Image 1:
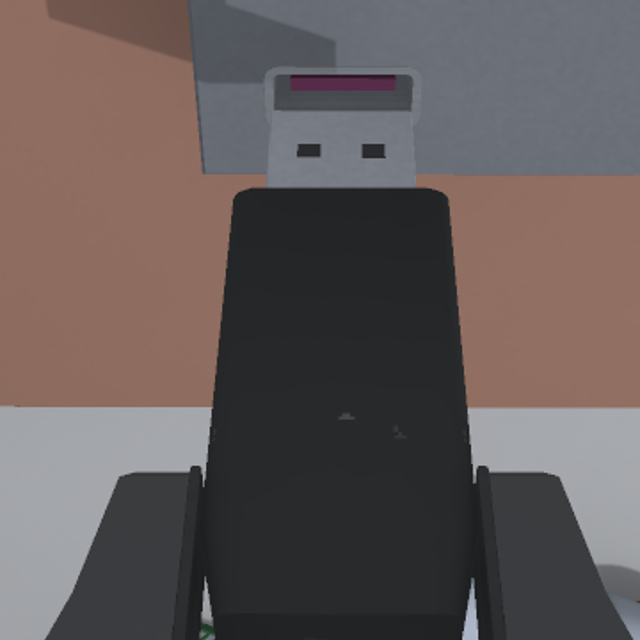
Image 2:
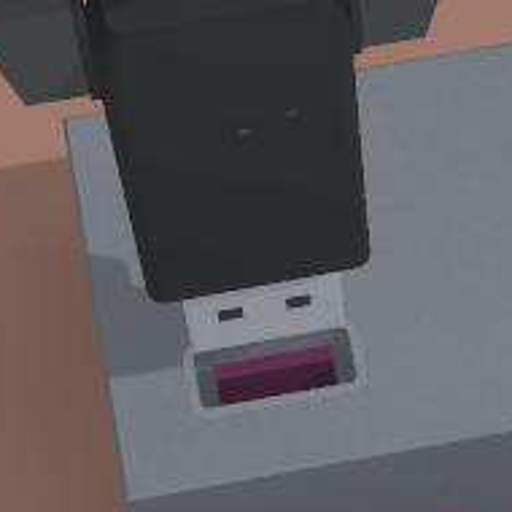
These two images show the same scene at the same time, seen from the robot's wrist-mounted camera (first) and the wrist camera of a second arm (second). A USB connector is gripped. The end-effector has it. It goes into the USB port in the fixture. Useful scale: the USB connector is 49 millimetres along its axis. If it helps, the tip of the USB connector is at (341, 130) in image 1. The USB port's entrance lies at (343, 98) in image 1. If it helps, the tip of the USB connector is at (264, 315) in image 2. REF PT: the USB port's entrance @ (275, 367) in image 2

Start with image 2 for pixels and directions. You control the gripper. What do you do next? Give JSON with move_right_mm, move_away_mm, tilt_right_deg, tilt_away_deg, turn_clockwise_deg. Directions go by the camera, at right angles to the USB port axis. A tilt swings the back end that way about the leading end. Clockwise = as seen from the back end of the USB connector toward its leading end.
{"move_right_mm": 0.2, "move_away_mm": -1.3, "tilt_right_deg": 0, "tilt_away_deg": 1, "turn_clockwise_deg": 0}
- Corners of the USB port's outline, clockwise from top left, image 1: (272, 74), (413, 74), (411, 121), (274, 120)
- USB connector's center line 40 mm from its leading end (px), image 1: (339, 516)
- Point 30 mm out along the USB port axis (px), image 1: (343, 334)
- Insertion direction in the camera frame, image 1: [0.00, -0.67, 0.74]
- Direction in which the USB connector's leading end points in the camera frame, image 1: [0.00, -0.69, 0.73]
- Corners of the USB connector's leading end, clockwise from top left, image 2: (184, 304), (334, 276), (345, 326), (193, 354)
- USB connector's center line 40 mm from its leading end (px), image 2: (222, 46)
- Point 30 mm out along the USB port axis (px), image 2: (247, 178)
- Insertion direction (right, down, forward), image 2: [-0.02, 0.44, 0.90]
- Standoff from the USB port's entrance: 0.7 cm
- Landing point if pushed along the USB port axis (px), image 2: (270, 354)
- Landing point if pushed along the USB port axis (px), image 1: (341, 86)
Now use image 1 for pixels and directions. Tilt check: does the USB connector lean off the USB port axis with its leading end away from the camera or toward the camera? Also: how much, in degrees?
Toward, 1.1°
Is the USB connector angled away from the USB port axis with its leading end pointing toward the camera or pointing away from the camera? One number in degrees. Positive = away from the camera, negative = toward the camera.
-1.1
